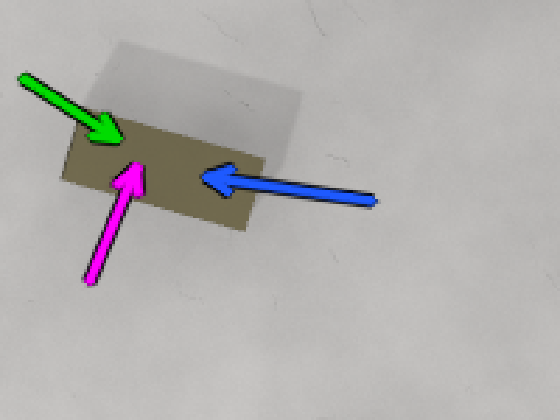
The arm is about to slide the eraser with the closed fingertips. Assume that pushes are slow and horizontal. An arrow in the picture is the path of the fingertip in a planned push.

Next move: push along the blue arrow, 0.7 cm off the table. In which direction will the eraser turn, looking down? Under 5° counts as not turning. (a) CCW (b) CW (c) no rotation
c
